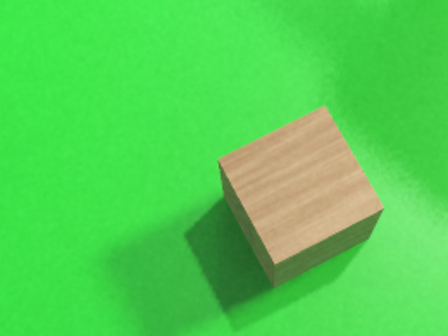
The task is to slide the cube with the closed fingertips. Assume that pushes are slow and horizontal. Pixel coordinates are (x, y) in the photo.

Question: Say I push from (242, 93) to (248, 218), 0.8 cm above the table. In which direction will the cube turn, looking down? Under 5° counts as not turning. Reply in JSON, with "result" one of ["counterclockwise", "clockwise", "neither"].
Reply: {"result": "counterclockwise"}
